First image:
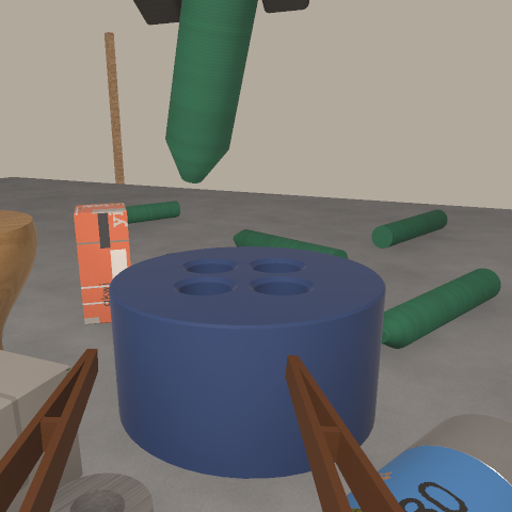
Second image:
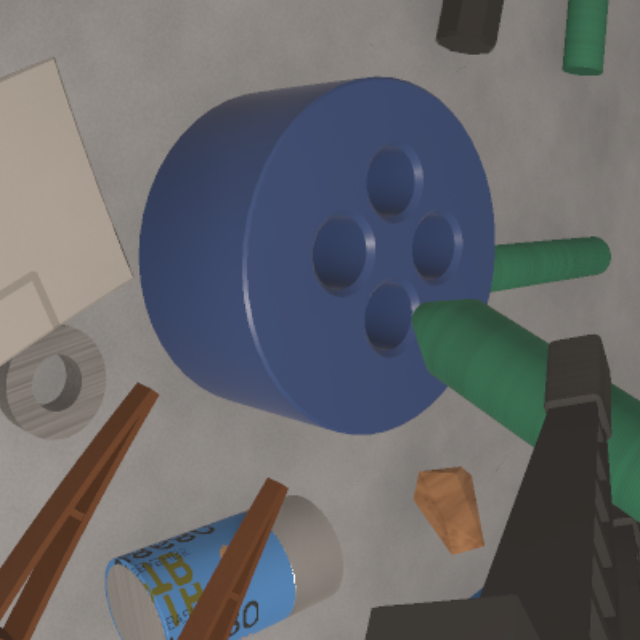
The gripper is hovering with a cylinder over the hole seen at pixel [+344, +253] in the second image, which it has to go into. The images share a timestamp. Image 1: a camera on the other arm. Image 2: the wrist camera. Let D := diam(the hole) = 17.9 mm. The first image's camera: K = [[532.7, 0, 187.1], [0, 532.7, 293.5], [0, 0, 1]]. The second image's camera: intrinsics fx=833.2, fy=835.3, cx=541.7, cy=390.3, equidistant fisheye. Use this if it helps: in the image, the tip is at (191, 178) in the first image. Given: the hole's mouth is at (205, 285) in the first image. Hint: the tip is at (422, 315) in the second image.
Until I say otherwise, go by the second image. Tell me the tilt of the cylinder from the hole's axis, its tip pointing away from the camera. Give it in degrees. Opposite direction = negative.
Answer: 0
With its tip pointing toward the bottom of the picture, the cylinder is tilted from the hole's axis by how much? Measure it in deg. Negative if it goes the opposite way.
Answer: -20
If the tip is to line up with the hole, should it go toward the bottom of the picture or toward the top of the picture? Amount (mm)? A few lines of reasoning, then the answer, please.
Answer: Tip at (422, 315), hole at (344, 253)
Gap along the axis ≈ 36.1 mm
Pushed straight in, it lands at (306, 298)
Its miss has a component of 49.3 px toward the bottom of the picture
Scale that way ≈ 4.25 px/mm
Offset = 49.3 / 4.25 = 11.6 mm
So: Up, 11.6 mm
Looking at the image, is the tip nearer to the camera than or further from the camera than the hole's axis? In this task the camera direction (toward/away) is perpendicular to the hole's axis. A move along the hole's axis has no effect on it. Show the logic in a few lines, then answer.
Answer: The second image: tip at (422, 315), hole at (344, 253)
The first image: tip at (191, 178), hole at (205, 285)
Let g be the gap along the axis, d the offset away from the second image's camera, and s the offset downward in the second image
s ≈ 11.6 mm
In the second image it looks 16.8 mm out along the axis: 0.69 g + 0.73 d - 0.03 s = 16.8
In the first image it looks 29.9 mm out along the axis: 0.95 g + 0.16 d - 0.25 s = 29.9
Solving: g = 36.4 mm, d = -10.9 mm
So: Nearer
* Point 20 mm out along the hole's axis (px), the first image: (203, 225)
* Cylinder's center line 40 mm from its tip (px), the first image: (216, 21)
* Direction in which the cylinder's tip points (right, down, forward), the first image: [-0.14, 0.80, 0.58]
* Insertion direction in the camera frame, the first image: [0.04, 0.95, 0.31]
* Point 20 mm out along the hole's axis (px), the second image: (405, 258)
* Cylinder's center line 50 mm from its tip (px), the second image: (615, 444)
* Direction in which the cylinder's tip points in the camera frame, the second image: [-0.74, -0.49, 0.46]
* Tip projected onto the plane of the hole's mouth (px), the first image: (195, 300)
